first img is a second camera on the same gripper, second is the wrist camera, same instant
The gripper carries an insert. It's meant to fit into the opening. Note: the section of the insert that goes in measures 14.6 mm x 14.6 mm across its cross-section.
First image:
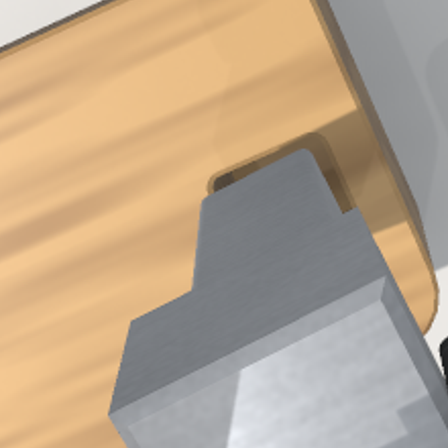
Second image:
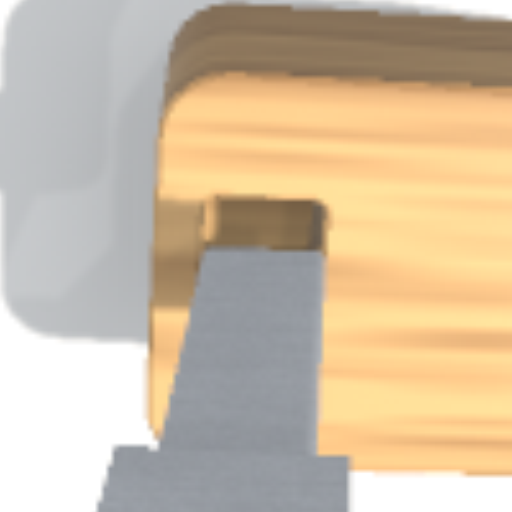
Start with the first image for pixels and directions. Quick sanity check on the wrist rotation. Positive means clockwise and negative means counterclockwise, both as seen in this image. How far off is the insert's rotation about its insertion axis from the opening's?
-3°
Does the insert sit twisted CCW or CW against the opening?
It sits twisted 3° CCW.
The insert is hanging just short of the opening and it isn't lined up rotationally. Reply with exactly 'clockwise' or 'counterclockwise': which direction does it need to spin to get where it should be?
clockwise
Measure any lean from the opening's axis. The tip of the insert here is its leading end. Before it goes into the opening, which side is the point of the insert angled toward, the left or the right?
It's angled toward the left.
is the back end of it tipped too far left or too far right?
right
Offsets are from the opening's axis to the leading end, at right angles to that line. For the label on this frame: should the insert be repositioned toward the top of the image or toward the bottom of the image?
Bottom
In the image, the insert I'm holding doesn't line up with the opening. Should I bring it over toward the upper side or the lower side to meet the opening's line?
lower
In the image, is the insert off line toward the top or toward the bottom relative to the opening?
Toward the top
